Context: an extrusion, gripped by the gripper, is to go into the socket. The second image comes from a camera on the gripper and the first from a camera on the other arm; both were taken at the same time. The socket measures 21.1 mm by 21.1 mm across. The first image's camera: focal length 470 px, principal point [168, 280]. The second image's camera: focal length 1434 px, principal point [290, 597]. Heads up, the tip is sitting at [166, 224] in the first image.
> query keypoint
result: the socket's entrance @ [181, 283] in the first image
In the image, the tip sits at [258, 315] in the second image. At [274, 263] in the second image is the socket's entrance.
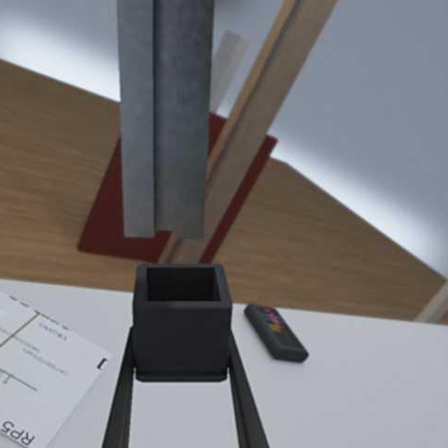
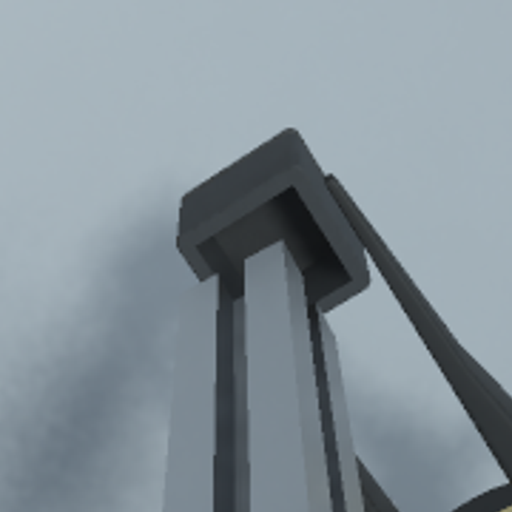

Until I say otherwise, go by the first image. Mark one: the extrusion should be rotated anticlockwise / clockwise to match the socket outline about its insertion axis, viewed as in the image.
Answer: anticlockwise
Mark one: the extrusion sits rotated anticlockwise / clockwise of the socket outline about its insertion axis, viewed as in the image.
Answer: clockwise
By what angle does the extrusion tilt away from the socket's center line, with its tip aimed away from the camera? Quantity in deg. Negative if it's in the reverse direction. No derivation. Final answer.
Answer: -0.5
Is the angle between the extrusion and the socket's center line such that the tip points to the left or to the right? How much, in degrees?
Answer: Left, 0.5 degrees
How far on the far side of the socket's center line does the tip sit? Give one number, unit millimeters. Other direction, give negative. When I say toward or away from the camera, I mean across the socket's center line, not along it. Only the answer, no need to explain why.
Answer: -1
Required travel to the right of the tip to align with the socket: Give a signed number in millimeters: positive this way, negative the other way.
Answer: 4
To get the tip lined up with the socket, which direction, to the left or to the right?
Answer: Right
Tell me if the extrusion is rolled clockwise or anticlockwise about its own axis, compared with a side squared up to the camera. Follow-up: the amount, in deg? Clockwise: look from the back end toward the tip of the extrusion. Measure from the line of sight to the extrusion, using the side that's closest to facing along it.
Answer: Clockwise, 4.1 degrees
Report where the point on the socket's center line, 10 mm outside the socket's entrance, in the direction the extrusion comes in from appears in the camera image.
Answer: [181, 251]
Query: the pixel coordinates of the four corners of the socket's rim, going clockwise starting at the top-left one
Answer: [146, 267], [214, 267], [221, 301], [143, 301]
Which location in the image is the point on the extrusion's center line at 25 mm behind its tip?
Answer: [167, 128]
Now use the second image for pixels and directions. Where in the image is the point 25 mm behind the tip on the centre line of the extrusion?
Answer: [261, 373]
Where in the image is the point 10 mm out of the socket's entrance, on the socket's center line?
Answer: [275, 283]
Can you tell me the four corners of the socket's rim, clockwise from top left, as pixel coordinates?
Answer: [194, 246], [293, 184], [352, 280], [257, 337]
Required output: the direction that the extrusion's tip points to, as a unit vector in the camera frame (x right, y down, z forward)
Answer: [-0.04, -0.53, 0.84]
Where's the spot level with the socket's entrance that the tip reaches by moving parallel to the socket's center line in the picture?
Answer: [257, 278]
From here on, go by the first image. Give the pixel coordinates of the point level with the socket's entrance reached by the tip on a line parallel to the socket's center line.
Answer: [166, 284]
